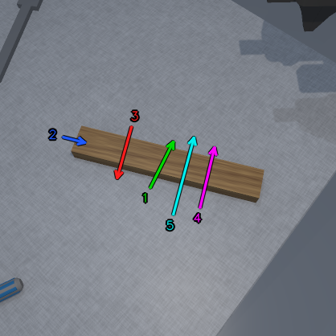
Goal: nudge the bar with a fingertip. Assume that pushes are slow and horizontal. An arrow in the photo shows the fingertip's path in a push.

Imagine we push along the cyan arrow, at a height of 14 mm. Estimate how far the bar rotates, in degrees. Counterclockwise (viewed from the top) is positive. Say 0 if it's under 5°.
31
